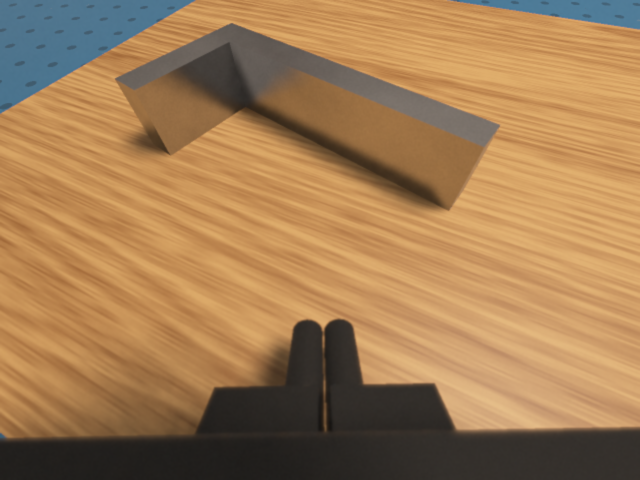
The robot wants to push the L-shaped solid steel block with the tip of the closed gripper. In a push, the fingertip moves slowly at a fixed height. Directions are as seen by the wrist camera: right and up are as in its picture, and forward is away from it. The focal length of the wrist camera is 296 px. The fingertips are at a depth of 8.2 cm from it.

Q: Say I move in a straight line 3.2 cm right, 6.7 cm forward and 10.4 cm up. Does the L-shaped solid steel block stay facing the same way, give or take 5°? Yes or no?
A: No

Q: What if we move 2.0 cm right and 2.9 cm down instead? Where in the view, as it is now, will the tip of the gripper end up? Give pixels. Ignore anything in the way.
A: (395, 436)

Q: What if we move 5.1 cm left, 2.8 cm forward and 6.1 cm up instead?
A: (184, 145)
